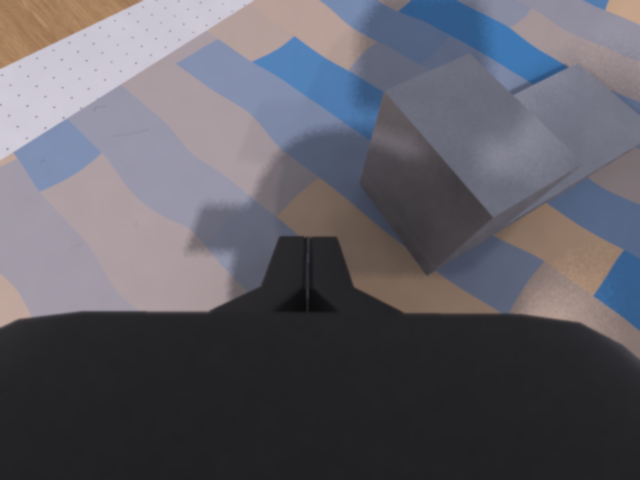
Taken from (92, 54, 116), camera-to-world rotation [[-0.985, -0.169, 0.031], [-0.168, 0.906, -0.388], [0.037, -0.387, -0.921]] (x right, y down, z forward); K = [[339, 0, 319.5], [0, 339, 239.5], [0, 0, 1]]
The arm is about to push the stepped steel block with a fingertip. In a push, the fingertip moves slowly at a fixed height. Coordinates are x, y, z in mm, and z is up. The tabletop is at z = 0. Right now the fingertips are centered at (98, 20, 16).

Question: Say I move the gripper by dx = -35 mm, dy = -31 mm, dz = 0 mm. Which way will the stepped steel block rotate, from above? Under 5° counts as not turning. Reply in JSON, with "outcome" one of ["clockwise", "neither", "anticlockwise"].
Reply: {"outcome": "neither"}

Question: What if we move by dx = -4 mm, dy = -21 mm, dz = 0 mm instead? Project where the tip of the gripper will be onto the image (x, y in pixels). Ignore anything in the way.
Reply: (331, 204)
